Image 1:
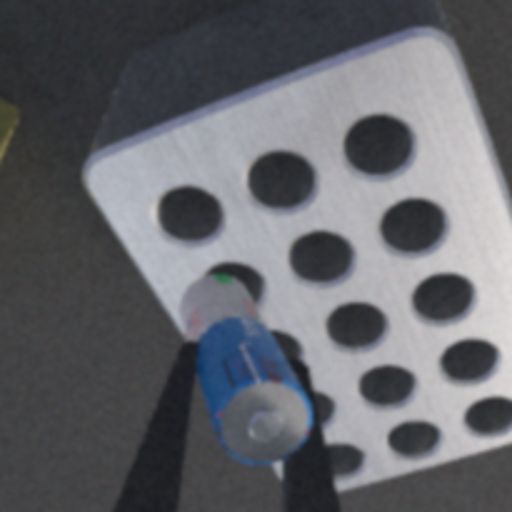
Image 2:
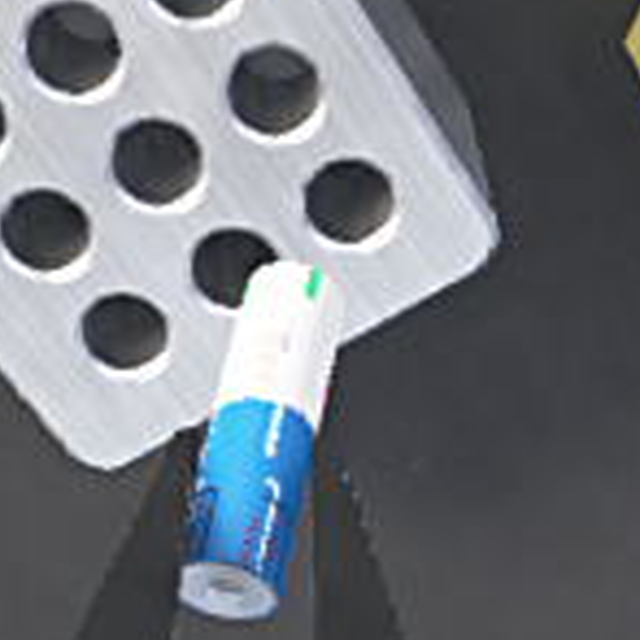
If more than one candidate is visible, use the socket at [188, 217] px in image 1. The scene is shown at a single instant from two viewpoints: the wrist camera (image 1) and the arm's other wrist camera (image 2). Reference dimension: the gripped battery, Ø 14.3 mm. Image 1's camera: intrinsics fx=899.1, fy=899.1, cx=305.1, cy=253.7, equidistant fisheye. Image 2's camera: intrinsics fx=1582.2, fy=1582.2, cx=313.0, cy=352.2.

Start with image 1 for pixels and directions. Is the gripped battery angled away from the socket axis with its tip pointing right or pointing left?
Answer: Left
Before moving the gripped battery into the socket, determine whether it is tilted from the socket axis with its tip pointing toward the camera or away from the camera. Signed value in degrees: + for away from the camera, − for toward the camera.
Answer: 22.0
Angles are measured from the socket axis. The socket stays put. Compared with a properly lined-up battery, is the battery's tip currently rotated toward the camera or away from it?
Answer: The tip is rotated 22.0° away from the camera.
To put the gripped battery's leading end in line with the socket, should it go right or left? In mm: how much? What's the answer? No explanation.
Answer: Left, 8 mm
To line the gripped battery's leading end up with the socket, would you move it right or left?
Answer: Left
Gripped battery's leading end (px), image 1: (215,308)
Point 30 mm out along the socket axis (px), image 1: (172,303)
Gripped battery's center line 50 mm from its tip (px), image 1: (265,423)
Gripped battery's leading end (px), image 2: (296,295)
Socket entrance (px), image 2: (350,205)
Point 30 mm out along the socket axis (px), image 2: (354,290)
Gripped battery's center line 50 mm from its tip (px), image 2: (224,591)
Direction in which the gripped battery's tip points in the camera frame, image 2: [0.18, -0.77, 0.62]
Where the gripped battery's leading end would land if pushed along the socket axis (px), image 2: (298,208)
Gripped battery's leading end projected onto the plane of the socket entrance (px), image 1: (226,220)
